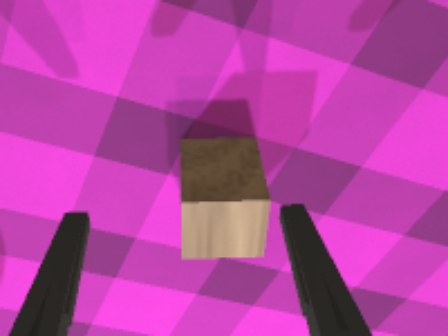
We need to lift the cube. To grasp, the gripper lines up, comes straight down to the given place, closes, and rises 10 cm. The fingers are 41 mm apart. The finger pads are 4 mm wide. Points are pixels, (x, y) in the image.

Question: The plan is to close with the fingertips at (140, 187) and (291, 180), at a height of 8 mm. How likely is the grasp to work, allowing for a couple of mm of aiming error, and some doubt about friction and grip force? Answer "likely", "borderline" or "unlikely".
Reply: likely
